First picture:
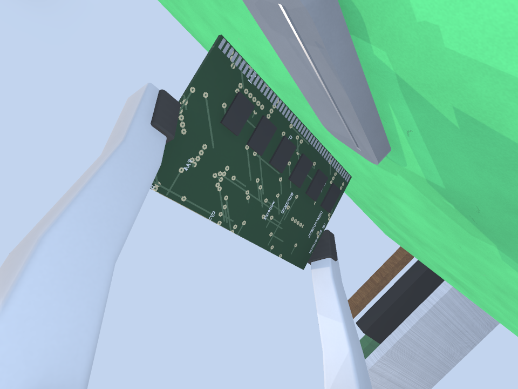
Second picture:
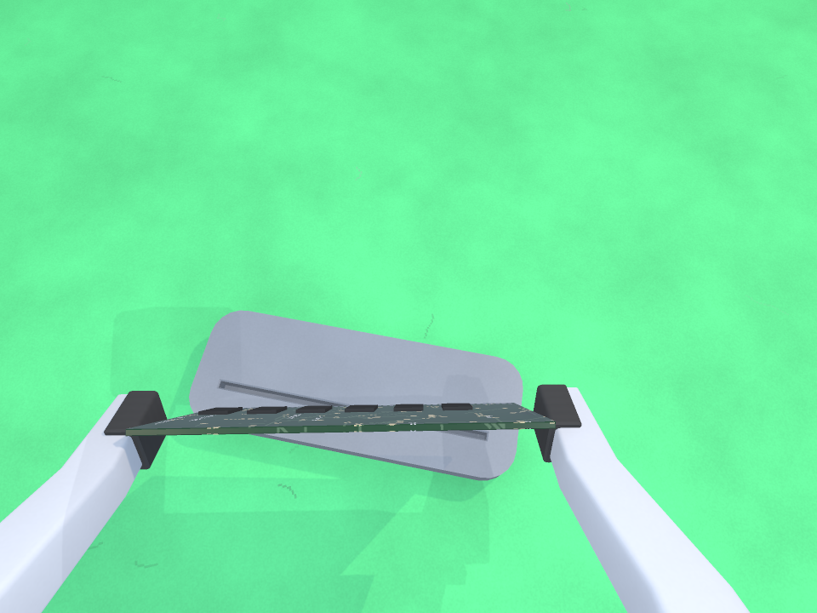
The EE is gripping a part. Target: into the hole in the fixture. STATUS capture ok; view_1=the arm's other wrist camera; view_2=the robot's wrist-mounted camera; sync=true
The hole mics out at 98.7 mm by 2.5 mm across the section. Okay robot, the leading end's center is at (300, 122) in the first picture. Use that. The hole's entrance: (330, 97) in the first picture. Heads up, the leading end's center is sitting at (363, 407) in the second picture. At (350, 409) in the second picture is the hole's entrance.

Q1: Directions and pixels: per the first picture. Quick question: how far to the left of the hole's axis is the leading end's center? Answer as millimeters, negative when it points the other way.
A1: 2

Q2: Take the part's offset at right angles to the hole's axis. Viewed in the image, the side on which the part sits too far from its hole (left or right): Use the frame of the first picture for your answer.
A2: Left

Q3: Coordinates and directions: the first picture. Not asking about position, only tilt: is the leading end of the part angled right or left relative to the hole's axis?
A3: Left

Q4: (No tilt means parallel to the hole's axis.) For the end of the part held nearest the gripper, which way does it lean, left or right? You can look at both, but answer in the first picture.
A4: right

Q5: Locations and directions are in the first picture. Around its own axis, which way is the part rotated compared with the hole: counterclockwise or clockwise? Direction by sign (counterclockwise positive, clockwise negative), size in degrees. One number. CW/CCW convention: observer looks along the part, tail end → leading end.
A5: 11.9

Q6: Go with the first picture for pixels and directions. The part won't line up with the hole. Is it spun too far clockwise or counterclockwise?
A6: It's spun 11.9° too far counterclockwise.

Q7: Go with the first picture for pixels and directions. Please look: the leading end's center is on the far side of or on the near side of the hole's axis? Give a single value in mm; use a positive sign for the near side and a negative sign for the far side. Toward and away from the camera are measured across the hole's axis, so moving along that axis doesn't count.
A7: 6

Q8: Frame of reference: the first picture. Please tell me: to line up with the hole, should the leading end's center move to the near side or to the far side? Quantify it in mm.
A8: 6 mm to the far side

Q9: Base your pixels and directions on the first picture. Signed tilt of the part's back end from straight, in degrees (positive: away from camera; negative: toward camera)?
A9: -12.5°

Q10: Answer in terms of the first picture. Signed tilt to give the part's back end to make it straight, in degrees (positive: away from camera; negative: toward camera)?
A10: +12.5°
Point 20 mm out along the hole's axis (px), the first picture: (299, 132)
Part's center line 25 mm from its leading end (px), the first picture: (272, 173)
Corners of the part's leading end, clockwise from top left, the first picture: (224, 40), (227, 40), (349, 174), (347, 173)
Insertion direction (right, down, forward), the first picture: [0.67, -0.74, -0.09]
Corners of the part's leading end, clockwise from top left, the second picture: (223, 408), (506, 402), (506, 407), (223, 413)
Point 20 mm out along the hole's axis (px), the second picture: (345, 395)
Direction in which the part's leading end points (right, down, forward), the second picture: [0.02, 0.10, 0.99]
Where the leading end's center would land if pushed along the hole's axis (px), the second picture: (367, 418)
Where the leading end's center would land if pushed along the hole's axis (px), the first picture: (329, 90)
